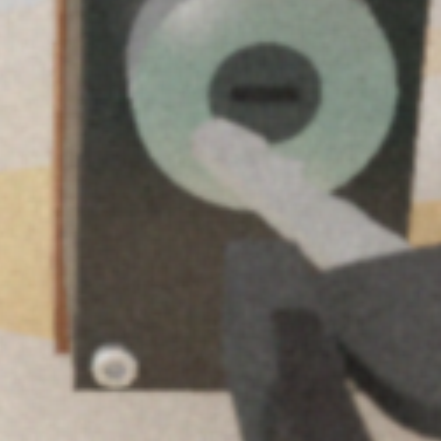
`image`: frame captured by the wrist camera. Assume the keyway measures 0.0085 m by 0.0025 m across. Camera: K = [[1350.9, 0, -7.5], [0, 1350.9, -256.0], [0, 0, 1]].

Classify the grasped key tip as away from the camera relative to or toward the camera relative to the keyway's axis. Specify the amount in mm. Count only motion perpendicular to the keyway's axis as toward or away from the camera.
Toward, 4.5 mm

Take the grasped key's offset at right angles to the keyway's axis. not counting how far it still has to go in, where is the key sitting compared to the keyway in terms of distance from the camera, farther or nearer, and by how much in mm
nearer, 4.5 mm

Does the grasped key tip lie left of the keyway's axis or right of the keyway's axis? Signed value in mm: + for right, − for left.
-7.1

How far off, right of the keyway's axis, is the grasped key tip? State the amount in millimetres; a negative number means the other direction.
-7.1

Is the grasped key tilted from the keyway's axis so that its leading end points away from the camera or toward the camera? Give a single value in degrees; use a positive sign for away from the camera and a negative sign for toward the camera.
1

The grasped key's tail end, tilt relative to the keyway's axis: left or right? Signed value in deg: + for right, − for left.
20

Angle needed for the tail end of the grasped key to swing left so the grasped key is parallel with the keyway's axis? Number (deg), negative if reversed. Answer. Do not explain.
20
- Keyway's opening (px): (264, 94)
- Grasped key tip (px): (211, 129)
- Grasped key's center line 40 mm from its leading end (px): (433, 310)
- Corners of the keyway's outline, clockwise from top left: (230, 84), (300, 85), (299, 103), (229, 103)
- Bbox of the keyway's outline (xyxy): [229, 84, 300, 103]
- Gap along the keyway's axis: 11.4 mm
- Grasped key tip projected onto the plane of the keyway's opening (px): (197, 79)
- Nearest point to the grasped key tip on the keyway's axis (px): (283, 145)
